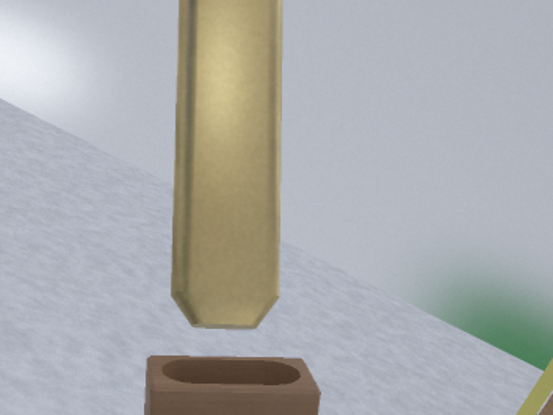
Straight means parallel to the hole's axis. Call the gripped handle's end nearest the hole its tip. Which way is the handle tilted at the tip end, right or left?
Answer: Right

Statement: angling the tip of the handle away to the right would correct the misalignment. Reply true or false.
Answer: false

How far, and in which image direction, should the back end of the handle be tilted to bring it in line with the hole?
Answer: 4° to the right

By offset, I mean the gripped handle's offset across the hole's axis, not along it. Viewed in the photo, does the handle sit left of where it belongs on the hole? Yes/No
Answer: Yes

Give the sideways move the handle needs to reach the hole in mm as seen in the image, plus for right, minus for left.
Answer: +1 mm

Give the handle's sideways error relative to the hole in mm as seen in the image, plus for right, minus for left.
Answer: -1 mm

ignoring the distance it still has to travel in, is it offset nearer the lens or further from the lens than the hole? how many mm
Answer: further from the lens, 9 mm

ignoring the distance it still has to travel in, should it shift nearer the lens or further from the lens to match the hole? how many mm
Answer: nearer the lens, 9 mm

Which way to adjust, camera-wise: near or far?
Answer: Near.

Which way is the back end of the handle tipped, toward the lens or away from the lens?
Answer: Away from the lens

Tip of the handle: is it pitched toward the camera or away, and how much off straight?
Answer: Toward, 32°

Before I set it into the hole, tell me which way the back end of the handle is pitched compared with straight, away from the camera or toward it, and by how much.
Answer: Away from the camera by 32°
